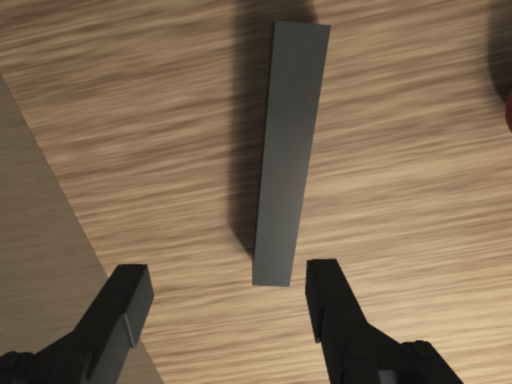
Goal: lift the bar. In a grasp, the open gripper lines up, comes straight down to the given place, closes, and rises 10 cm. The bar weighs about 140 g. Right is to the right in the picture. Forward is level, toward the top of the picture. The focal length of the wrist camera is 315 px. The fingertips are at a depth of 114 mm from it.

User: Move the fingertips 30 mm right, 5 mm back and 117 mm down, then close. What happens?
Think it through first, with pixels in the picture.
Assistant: Open fingertips: (241, 168) and (320, 166)
Their height above the table: 11 mm
Way in: clear.
The fingers overlap it by 19 mm from their tips.
Width at the pads: 30 mm
Once gripped, the pads press on it about 5° from head-on.
Weight: about 140 g
Center of mass: (281, 171), 1 mm horizontally from the middle of where it's gripped
The pads can hold that.
Answer: It's held firmly, and lifts cleanly.
